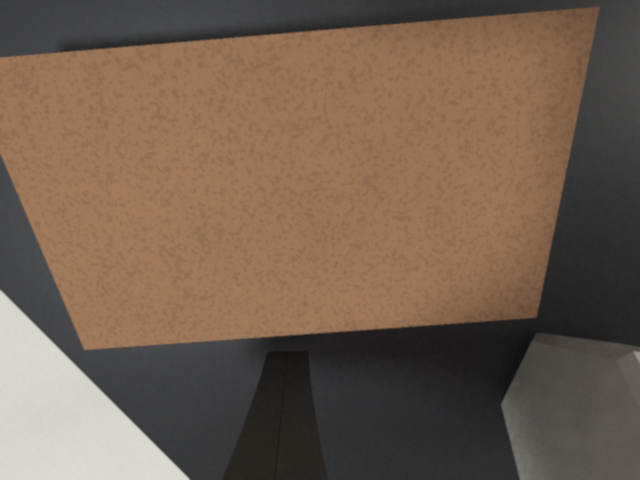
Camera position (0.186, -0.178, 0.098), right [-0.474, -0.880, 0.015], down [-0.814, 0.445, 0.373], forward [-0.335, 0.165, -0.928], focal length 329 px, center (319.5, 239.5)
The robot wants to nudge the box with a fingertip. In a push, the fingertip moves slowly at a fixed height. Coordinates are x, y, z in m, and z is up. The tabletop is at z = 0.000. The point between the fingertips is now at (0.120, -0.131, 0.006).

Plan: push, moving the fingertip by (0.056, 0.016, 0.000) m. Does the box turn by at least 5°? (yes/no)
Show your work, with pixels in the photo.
The push goes from (288, 355) to (146, 244).
In the photo, it goes mostly left.
The center of mass is at (297, 198). Projected to the push's height, it's at (297, 193).
The push's line passes below the center of mass.
Pushing left, below the center of mass, turns it clockwise.
Answer: yes

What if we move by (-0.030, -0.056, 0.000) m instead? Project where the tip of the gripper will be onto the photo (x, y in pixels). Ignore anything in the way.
(469, 354)

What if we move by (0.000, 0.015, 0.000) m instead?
(251, 372)
